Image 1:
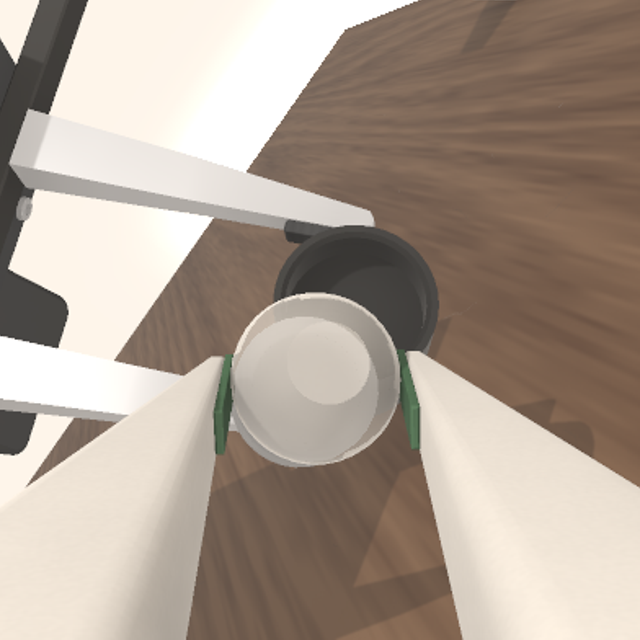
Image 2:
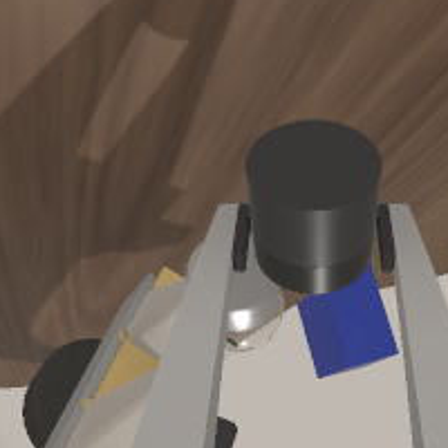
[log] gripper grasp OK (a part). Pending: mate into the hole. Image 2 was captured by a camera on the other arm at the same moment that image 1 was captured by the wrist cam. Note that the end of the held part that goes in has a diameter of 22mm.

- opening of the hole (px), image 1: (355, 301)
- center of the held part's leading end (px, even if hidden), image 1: (297, 398)
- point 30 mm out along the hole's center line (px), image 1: (360, 235)
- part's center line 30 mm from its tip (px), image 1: (324, 367)
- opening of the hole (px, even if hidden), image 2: (313, 246)
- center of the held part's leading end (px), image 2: (233, 269)
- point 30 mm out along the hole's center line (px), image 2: (313, 316)
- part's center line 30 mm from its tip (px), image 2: (238, 320)
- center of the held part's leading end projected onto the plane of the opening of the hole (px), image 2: (232, 264)
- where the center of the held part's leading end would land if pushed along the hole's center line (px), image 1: (298, 401)

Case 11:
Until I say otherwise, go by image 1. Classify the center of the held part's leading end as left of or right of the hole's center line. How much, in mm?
left, 9.4 mm

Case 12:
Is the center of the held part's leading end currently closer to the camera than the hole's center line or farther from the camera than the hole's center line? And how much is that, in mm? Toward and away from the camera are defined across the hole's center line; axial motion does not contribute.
closer, 17.0 mm

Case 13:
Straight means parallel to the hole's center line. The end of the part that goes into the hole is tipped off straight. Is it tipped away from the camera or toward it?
away

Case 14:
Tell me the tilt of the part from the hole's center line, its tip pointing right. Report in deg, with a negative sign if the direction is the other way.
-8

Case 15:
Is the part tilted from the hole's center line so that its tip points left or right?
left

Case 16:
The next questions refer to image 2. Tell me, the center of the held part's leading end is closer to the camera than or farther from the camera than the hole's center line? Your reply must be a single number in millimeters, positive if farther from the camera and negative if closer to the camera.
-3.6

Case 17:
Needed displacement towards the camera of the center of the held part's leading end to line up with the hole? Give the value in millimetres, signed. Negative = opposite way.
-3.6
